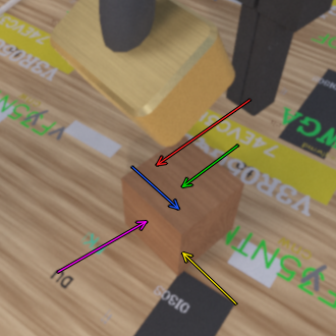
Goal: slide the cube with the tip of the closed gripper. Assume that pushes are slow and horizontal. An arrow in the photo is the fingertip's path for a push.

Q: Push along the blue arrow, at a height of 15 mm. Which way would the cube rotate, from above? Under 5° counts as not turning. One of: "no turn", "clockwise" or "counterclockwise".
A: no turn
